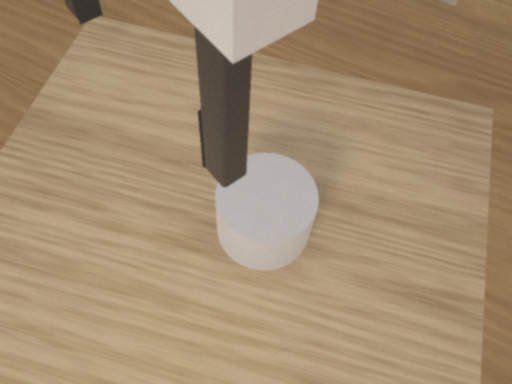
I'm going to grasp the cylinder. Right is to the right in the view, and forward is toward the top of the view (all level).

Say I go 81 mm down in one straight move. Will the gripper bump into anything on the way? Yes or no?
No
